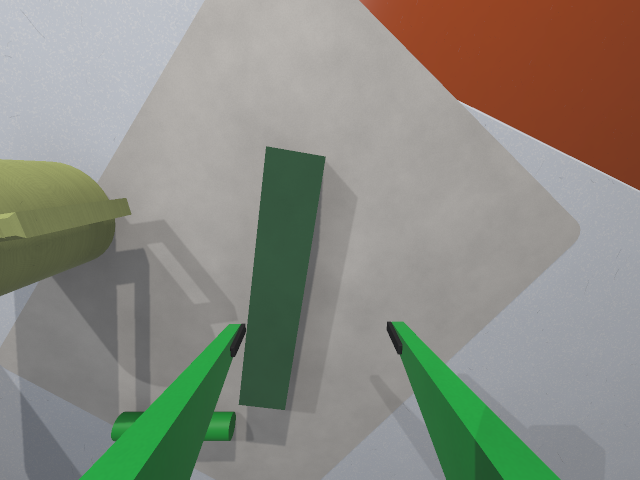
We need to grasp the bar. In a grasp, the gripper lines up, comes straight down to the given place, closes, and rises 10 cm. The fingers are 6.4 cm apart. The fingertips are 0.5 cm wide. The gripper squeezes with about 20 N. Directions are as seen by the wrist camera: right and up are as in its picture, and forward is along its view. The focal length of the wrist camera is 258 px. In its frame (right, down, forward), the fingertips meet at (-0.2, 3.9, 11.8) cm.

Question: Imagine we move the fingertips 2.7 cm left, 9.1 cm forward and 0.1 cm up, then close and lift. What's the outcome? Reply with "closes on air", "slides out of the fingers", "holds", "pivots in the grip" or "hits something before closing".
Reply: holds
